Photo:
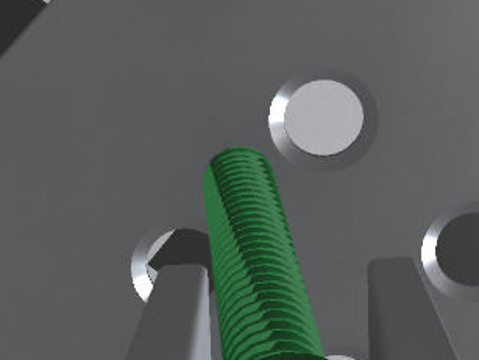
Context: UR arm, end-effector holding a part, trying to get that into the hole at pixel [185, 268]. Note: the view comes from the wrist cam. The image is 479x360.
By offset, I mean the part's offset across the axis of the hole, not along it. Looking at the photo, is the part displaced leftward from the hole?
No

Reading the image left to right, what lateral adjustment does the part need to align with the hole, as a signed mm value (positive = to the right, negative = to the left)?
-5.5 mm

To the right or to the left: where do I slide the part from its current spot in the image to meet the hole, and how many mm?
To the left, 5.5 mm

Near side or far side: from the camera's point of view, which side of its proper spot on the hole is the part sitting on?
Near side

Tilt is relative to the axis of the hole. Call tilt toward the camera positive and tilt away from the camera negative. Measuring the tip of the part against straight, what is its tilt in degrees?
+2°

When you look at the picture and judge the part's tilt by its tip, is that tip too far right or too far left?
The tip is too far left.

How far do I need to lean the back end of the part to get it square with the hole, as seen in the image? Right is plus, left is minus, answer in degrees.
-7°
